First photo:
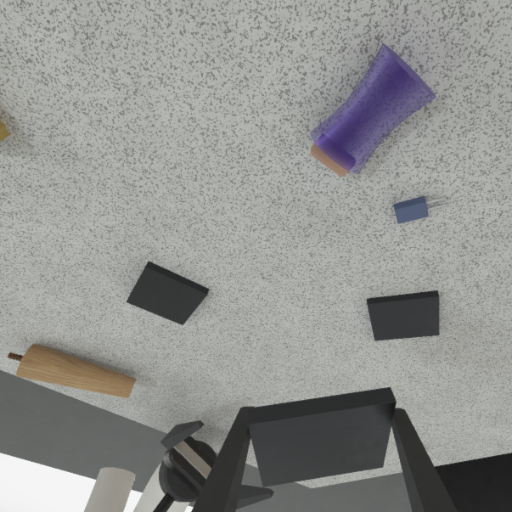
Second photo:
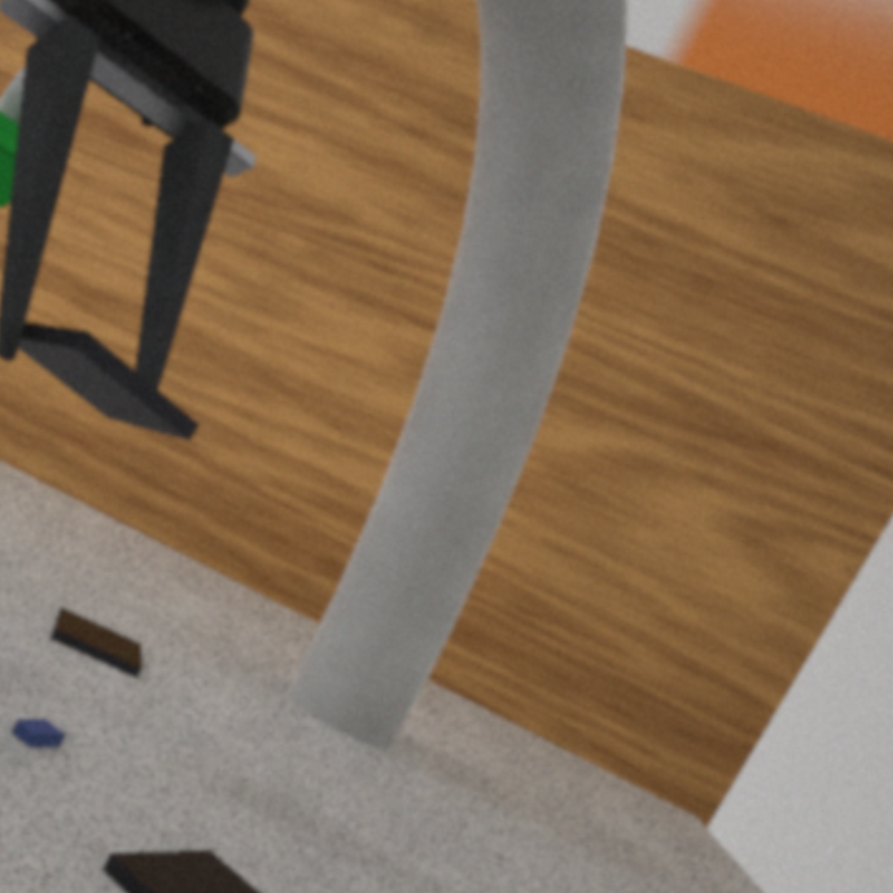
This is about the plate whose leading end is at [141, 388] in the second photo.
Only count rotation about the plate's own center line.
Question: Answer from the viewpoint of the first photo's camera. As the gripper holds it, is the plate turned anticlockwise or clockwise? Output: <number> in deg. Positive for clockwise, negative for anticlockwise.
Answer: -10
